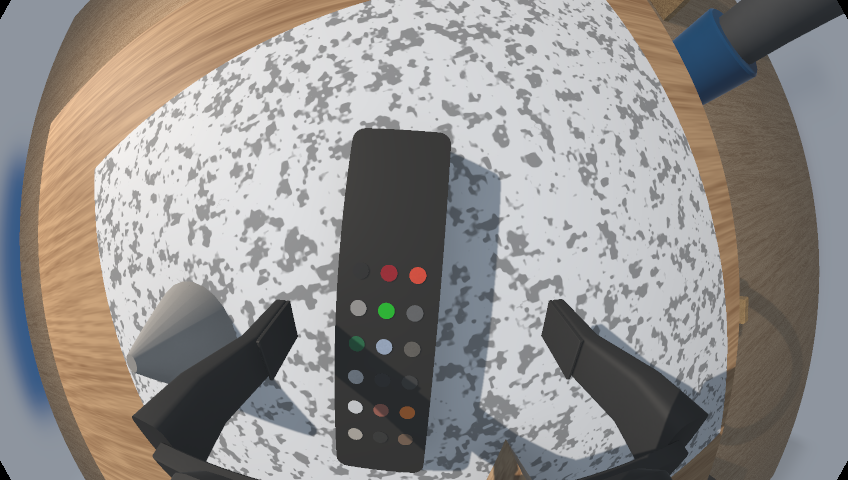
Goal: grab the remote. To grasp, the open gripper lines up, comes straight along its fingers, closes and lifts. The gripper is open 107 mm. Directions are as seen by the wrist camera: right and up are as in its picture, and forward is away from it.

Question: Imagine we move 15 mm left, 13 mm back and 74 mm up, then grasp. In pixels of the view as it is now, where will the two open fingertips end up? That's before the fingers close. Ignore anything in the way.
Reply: (252, 140) and (520, 133)

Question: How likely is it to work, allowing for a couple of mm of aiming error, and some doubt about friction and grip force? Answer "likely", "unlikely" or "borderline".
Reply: unlikely

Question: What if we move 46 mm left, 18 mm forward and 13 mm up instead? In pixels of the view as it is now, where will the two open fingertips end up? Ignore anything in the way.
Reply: (231, 279) and (435, 285)

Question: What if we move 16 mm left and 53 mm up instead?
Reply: (260, 196) and (510, 193)

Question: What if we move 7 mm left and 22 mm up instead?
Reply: (276, 267) and (530, 267)

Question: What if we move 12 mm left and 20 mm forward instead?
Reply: (289, 307) and (506, 309)

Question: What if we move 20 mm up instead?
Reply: (291, 273) and (546, 273)

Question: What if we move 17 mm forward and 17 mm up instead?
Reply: (307, 275) and (532, 274)

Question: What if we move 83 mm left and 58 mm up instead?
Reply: (165, 194) and (346, 179)
